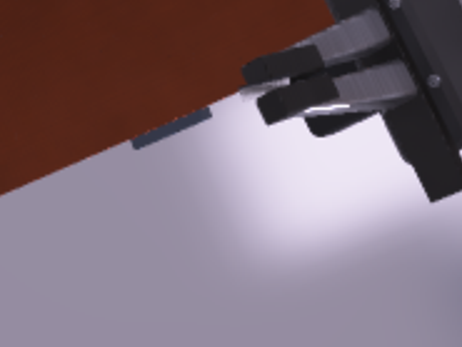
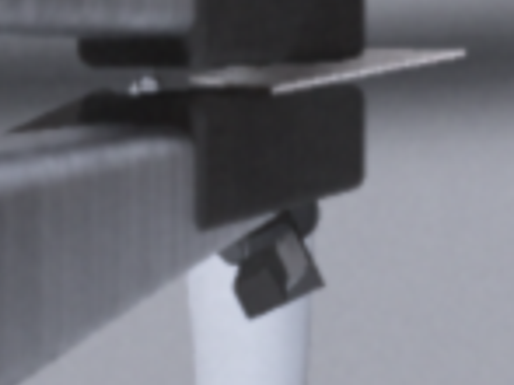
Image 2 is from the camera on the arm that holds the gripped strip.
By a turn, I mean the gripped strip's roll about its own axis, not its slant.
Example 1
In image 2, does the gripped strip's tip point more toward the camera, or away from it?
Away

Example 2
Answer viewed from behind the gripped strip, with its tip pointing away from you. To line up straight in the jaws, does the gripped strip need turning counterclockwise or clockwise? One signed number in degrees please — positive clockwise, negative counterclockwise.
10

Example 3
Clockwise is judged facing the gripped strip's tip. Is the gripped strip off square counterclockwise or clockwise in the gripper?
Clockwise

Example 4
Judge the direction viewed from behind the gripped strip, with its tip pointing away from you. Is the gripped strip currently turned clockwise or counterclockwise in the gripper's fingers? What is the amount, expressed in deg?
Counterclockwise, 10 degrees

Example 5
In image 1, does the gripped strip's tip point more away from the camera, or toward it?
Toward

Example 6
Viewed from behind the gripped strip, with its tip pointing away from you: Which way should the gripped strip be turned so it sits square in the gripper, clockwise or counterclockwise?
Clockwise
